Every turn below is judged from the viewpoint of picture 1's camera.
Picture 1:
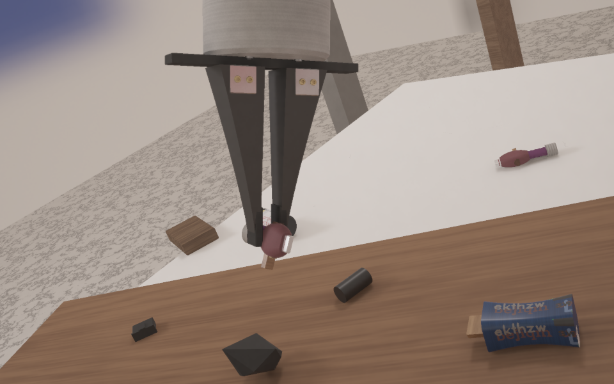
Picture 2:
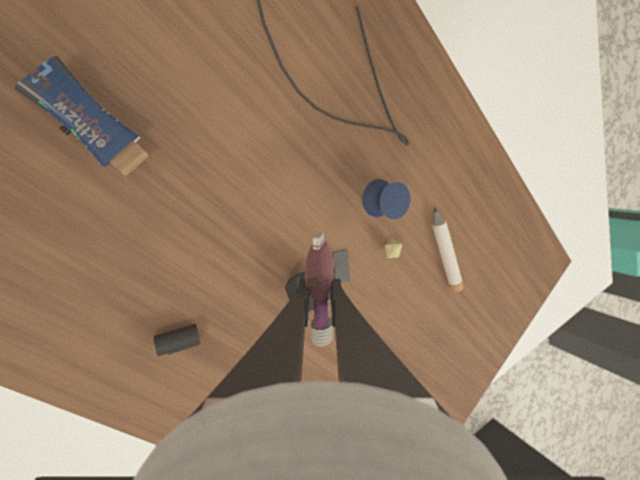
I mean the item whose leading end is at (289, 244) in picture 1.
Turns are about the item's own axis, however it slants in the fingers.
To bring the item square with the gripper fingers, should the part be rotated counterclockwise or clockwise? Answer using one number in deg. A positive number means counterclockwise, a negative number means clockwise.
+16
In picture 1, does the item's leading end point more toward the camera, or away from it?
toward
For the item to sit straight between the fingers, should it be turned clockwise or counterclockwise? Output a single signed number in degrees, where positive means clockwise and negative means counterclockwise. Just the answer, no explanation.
-16
